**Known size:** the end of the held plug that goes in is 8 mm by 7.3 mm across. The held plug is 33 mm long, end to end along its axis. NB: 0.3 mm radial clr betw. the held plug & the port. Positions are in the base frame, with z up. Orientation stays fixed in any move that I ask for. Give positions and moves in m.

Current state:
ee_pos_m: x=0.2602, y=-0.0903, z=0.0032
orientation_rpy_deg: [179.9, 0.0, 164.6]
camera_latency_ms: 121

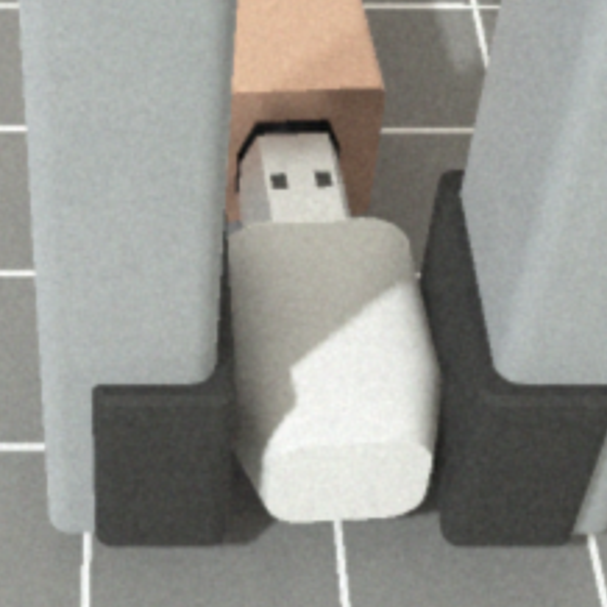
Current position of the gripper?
x=0.2602, y=-0.0903, z=0.0032

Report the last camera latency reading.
121 ms
